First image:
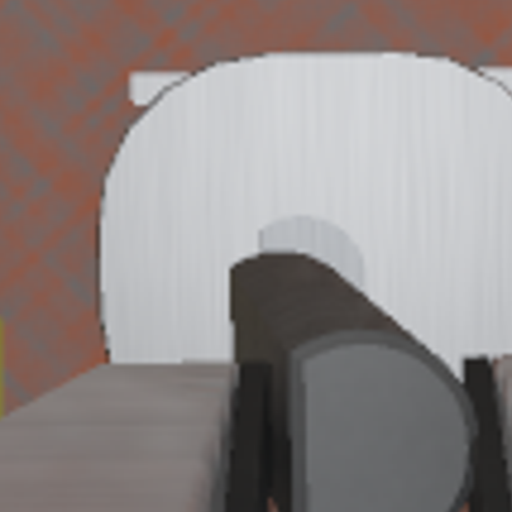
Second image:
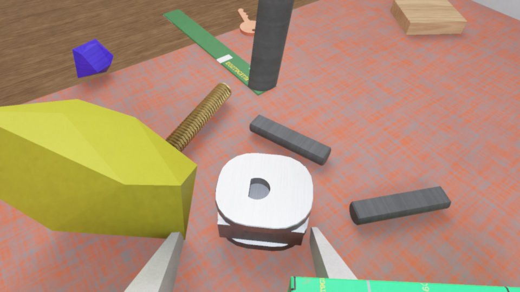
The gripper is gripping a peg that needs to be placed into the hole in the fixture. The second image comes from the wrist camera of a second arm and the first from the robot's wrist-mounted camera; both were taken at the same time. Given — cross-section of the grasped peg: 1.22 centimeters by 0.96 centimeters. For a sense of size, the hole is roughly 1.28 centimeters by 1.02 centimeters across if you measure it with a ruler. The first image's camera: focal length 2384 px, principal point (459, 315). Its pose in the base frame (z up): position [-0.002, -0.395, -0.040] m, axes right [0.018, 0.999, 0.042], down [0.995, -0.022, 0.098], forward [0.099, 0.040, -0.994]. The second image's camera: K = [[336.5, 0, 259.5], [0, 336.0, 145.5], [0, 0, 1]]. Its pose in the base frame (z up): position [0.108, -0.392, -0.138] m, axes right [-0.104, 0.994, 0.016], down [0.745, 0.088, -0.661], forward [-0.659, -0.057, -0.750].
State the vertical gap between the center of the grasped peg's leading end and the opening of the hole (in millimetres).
63
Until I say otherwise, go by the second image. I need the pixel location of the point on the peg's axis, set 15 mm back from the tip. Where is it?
(265, 42)
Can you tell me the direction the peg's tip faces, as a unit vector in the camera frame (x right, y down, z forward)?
[-0.13, 0.64, 0.76]
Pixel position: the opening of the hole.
(257, 188)
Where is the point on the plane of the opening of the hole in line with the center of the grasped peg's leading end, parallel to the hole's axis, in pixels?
(257, 185)
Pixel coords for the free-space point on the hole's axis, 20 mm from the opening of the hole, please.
(257, 162)
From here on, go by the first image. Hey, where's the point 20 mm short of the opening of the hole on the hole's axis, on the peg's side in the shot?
(295, 299)
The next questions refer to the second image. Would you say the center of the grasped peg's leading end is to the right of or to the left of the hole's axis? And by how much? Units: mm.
0 mm
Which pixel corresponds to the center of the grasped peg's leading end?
(259, 80)
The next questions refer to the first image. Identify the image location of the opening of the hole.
(301, 281)
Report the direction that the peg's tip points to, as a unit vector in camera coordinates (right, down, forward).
[-0.15, -0.10, 0.98]
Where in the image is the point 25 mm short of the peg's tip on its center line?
(312, 381)
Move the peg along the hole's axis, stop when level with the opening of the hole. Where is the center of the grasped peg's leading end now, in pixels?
(301, 266)
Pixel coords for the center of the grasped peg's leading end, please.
(279, 335)
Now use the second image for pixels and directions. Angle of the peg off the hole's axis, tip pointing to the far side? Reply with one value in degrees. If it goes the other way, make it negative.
1
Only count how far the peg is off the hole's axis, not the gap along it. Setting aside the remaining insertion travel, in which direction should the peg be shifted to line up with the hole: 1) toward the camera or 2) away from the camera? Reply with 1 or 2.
1
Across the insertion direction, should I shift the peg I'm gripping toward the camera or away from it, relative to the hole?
I should shift it toward the camera.
